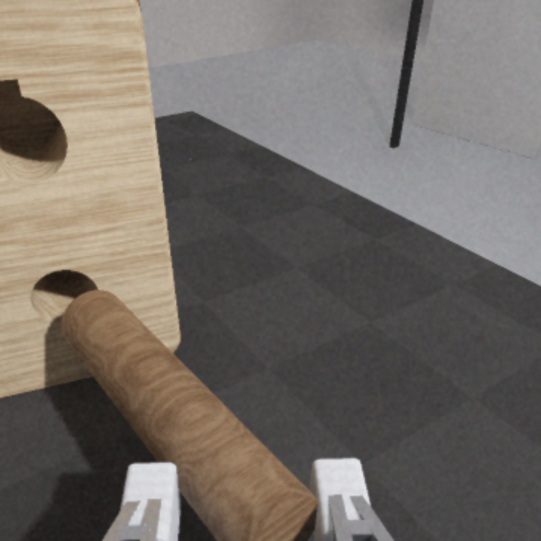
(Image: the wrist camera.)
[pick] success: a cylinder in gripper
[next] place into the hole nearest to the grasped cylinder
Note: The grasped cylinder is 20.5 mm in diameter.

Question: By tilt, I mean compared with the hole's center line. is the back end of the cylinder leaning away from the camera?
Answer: no
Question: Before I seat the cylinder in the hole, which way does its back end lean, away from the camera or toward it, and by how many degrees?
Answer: Toward the camera, by 3 degrees.
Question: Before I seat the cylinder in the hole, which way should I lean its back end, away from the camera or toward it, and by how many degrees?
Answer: Away from the camera, by 3 degrees.
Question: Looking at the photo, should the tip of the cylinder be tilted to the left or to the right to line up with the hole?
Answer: To the right.
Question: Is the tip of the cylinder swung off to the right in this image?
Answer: No.
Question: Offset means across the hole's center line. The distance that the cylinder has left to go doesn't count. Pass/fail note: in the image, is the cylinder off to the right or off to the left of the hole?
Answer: Off to the right
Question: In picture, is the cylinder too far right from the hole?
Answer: Yes
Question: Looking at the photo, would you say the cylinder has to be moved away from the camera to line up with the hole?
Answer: No
